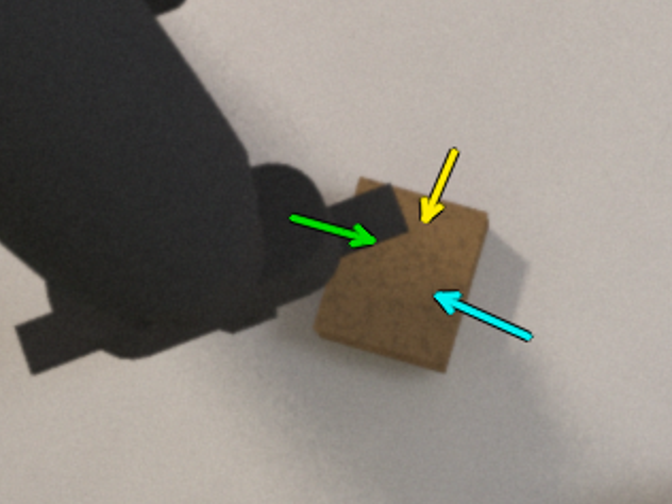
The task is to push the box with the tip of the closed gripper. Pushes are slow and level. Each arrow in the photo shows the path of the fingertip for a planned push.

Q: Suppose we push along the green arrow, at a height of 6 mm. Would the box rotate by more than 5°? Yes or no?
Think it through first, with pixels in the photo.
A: The push goes from [292, 217] to [371, 240].
In the photo, it goes mostly right.
The center of mass is at [403, 276]. Projected to the push's height, it's at [404, 280].
The push's line passes above the center of mass.
Pushing right, above the center of mass, turns it clockwise.
Answer: Yes
